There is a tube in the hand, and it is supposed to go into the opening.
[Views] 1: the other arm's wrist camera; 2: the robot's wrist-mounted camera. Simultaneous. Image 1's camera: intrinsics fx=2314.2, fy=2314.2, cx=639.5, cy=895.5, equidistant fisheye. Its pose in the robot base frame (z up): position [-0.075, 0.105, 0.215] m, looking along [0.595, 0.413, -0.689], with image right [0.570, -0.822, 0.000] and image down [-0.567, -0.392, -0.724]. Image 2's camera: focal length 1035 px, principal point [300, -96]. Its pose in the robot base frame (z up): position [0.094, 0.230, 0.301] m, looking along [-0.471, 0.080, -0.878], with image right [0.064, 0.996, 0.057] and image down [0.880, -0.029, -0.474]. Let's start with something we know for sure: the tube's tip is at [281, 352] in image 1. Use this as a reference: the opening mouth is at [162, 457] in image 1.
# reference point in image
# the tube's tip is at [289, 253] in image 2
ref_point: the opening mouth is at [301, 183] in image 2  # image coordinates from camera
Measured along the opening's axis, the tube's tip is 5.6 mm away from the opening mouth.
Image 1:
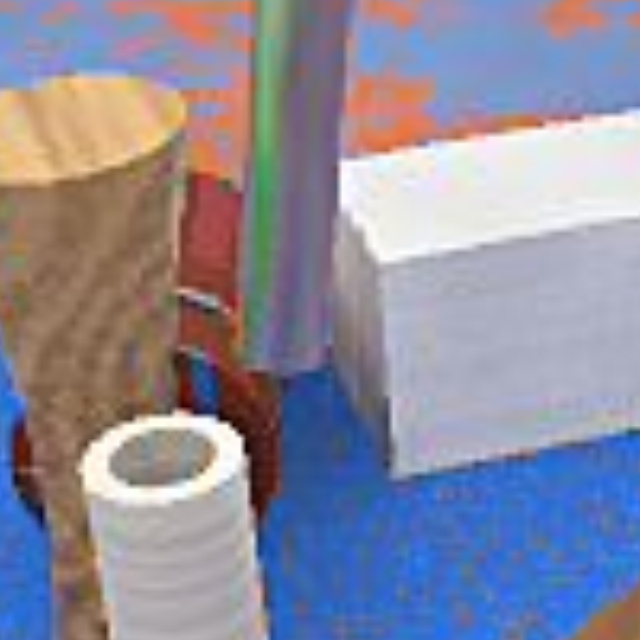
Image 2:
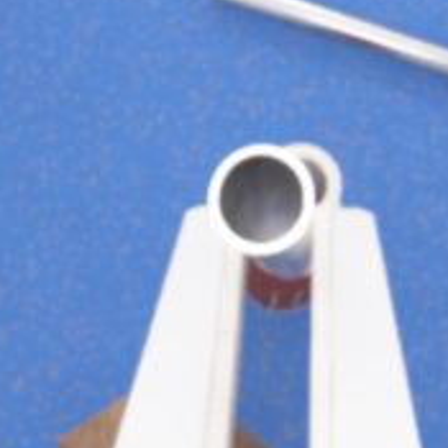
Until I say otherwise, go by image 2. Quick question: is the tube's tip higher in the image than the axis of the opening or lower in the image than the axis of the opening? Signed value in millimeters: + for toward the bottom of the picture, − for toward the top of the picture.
13.9
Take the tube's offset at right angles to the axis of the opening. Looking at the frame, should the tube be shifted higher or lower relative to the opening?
Higher
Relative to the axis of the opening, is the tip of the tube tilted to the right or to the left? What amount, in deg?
Right, 4°
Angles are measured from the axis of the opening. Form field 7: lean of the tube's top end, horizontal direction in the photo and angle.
Left, 4°
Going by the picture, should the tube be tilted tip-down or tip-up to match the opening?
tip-down
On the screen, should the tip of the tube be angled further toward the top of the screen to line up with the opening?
No
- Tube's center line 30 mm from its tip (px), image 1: [300, 57]
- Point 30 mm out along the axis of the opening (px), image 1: [122, 169]
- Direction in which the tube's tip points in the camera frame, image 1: [-0.13, 0.76, 0.64]
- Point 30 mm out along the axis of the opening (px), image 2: [311, 141]
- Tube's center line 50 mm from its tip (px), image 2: [280, 237]
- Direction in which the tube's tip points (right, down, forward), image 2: [0.01, 0.36, 0.93]
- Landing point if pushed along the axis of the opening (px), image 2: [287, 258]
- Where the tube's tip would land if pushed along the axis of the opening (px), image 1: [286, 402]
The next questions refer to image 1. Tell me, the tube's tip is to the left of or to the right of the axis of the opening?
Right
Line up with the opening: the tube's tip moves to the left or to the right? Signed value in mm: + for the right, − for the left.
-12.3
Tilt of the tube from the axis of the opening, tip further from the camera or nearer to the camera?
Nearer
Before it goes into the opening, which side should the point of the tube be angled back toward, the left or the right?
It should be angled back toward the right.
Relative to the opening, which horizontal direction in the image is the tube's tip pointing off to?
Left
